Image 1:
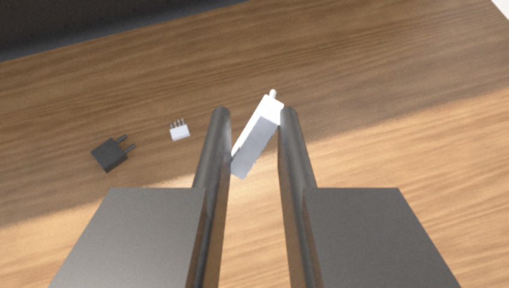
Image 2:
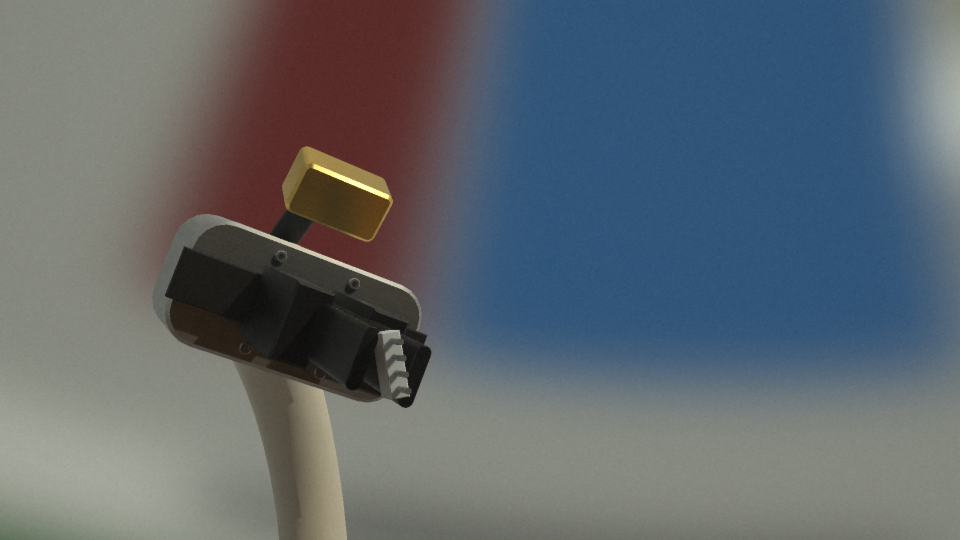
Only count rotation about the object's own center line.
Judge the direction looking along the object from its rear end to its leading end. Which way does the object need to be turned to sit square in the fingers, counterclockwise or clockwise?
Counterclockwise
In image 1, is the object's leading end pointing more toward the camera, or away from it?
Away
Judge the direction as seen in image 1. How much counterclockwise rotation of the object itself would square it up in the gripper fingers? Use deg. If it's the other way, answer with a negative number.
28
